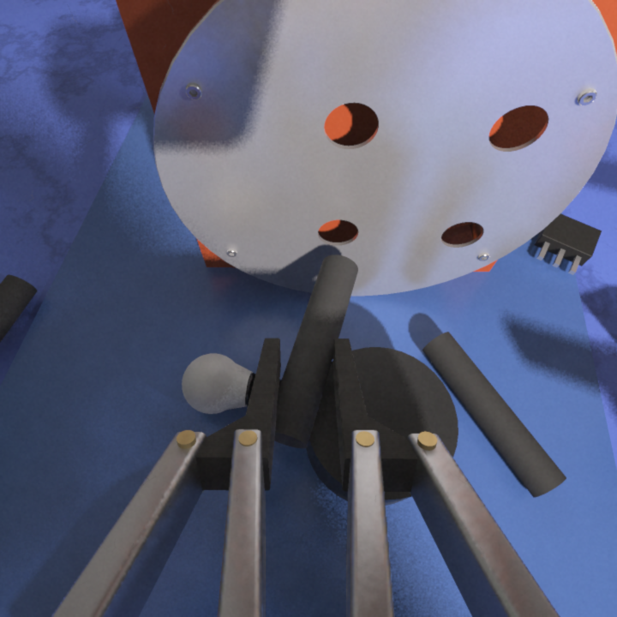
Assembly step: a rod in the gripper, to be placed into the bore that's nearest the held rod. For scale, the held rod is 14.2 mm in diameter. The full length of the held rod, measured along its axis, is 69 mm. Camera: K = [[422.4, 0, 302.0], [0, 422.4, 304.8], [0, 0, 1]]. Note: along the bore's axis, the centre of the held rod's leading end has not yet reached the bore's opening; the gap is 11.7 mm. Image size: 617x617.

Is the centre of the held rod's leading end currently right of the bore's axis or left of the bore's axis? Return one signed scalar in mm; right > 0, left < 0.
0
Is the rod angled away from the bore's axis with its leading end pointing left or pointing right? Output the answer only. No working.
right
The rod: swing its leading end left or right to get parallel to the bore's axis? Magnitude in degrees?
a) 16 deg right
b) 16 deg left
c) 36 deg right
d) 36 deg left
b
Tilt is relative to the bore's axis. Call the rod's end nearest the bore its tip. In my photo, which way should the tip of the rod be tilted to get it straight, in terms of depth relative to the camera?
Toward the camera
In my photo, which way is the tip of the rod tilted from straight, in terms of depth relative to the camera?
Away from the camera
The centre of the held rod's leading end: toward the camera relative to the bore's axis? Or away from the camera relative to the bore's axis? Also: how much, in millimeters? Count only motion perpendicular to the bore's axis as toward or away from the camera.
away, 6 mm
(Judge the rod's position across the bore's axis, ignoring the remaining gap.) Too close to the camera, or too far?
Too far.
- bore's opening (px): [338, 233]
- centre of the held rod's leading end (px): [340, 266]
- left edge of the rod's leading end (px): [322, 263]
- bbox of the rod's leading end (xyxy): [322, 254, 358, 278]
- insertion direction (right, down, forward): [0.02, -0.87, 0.49]
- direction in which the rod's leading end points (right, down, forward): [0.29, -0.82, 0.49]
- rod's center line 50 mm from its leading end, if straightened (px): [344, 392]
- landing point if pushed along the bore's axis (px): [339, 242]
